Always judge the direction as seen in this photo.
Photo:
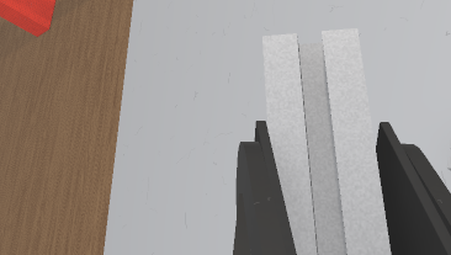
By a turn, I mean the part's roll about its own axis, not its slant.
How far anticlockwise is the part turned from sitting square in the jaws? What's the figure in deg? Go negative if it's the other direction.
14
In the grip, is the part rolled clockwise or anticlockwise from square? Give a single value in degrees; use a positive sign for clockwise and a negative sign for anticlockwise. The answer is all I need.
-14
